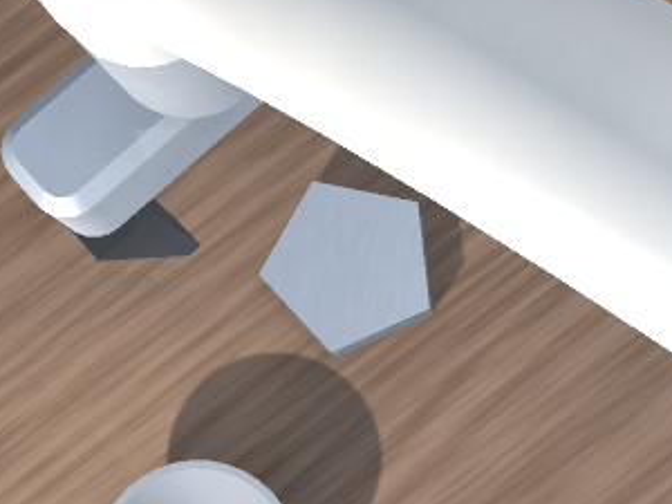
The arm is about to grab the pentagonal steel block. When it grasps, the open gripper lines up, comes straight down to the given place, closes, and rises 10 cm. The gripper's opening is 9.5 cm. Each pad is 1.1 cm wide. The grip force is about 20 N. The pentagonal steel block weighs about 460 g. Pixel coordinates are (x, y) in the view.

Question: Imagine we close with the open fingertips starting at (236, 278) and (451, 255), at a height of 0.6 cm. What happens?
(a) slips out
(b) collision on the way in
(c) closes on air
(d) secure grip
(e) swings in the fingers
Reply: d
